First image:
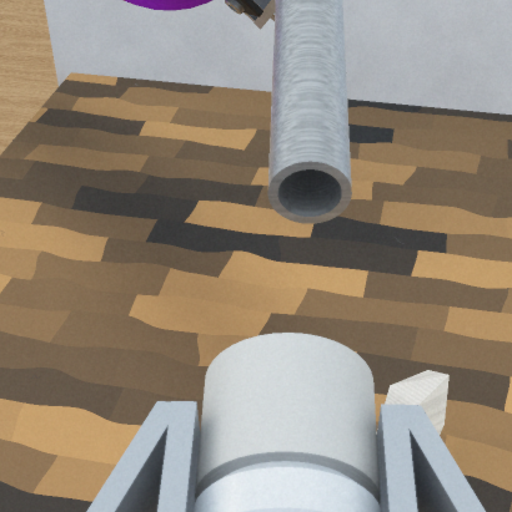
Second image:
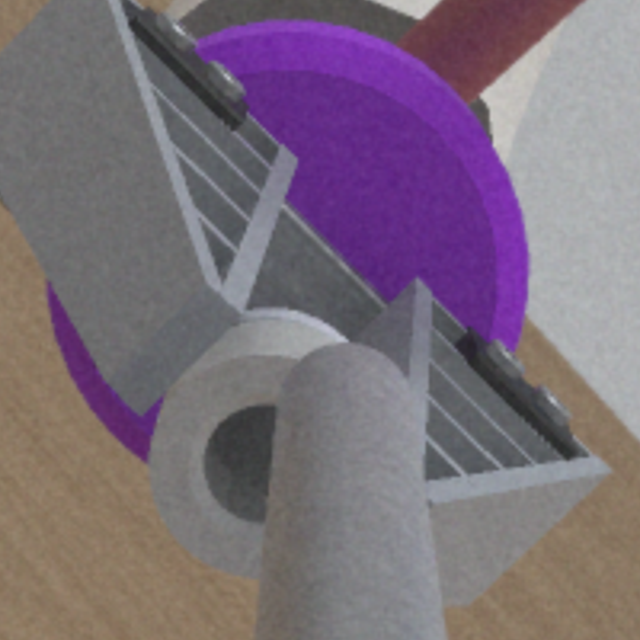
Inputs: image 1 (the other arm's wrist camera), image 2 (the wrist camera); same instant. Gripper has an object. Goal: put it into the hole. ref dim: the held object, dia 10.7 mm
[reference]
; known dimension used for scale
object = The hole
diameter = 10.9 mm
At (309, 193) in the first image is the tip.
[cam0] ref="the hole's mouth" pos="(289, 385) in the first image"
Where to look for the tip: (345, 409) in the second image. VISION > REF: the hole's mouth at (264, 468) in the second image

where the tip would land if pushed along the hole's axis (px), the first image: (310, 322)
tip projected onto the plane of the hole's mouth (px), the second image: (343, 354)
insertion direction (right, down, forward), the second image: [0.03, -0.22, 0.97]

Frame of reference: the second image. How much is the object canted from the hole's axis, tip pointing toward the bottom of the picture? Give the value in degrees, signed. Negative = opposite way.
0
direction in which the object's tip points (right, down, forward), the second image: [0.03, -0.22, 0.97]
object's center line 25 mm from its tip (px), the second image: (346, 490)
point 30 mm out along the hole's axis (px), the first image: (291, 215)

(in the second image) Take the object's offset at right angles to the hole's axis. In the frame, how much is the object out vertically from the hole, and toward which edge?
10.3 mm, toward the top edge

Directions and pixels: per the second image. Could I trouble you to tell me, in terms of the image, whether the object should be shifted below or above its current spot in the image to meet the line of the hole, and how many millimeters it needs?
Below, 10.3 mm
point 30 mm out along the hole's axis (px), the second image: (253, 565)
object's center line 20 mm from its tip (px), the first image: (309, 97)

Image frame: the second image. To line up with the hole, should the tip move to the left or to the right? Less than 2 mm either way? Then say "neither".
left

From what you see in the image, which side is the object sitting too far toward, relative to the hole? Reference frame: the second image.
The right
